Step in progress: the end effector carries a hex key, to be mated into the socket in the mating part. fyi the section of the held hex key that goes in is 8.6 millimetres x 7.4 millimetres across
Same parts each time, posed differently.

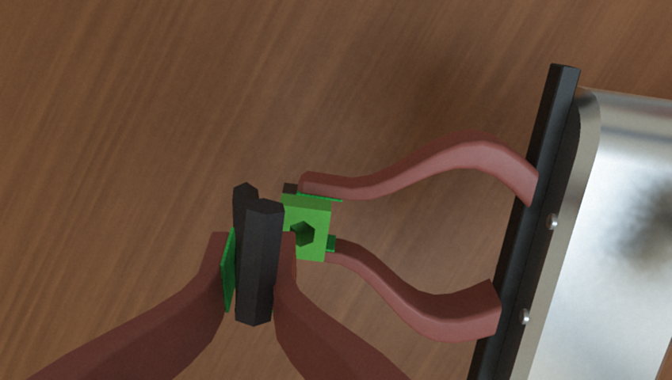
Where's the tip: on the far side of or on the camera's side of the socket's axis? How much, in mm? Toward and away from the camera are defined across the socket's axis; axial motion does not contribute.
10 mm to the camera's side
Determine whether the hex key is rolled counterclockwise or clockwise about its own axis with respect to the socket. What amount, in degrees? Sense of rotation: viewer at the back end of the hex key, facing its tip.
0 degrees

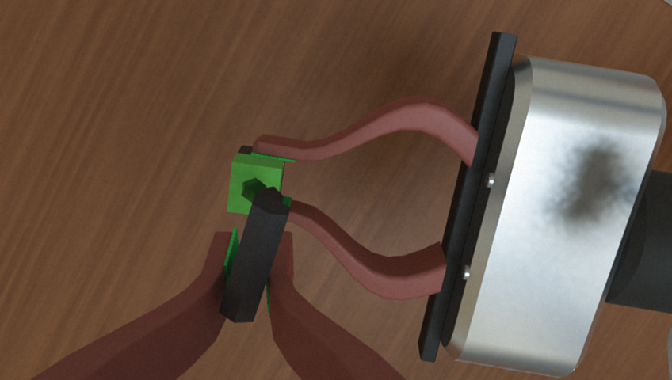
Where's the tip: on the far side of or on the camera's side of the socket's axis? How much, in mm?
5 mm to the camera's side
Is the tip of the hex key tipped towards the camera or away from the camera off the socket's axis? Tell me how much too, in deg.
0 degrees
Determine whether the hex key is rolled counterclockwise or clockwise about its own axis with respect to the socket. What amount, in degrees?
10 degrees clockwise

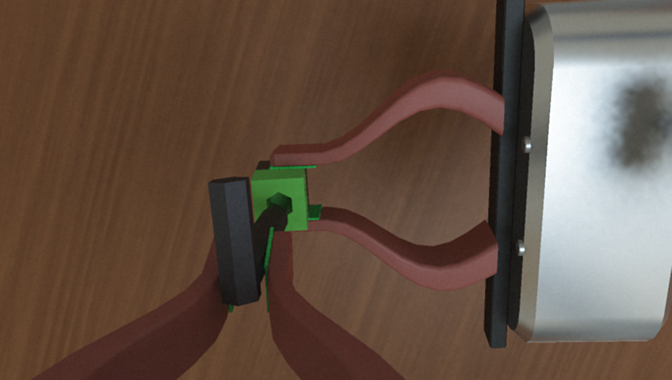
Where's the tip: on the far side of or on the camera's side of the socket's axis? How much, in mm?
2 mm to the far side
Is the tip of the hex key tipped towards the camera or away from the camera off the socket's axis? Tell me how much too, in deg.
8 degrees away
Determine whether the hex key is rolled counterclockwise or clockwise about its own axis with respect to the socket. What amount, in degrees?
1 degree counterclockwise

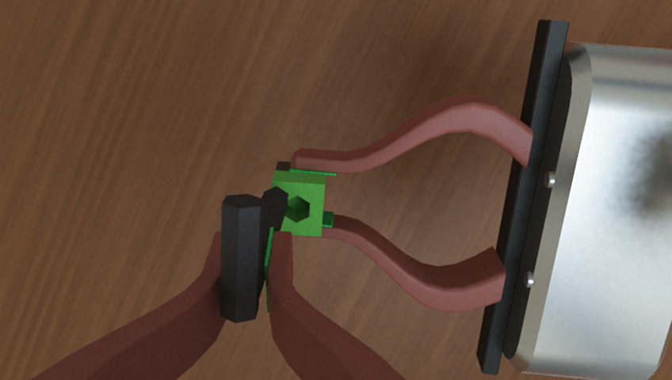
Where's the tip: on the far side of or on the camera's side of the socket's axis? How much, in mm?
3 mm to the camera's side
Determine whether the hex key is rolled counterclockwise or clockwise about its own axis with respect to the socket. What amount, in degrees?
0 degrees

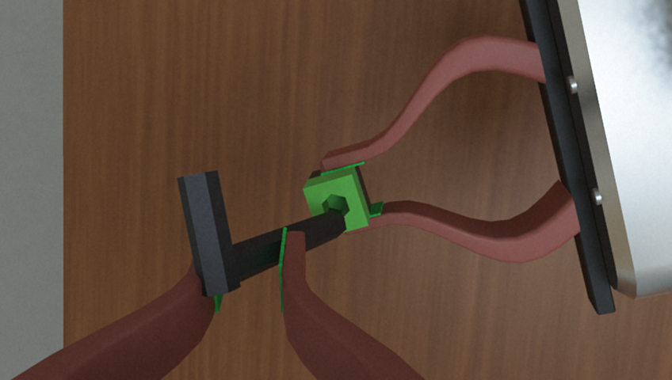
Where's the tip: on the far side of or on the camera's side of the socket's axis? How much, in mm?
2 mm to the far side
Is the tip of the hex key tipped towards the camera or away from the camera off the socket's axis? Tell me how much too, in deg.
2 degrees away
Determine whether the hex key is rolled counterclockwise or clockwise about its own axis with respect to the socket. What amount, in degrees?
4 degrees clockwise

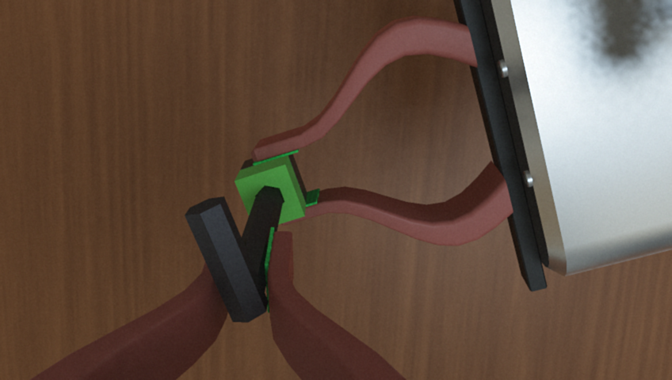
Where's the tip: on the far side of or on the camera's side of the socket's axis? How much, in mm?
0 mm
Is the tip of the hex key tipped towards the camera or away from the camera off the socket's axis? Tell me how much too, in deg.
0 degrees
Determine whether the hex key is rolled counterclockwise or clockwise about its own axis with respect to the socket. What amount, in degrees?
0 degrees

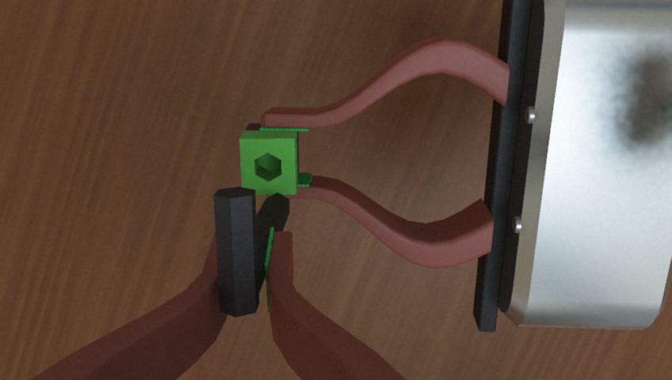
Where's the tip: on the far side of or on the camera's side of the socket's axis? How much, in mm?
11 mm to the far side
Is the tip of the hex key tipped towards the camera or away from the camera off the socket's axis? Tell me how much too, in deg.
2 degrees away
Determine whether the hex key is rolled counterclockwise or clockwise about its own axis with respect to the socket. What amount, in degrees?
0 degrees
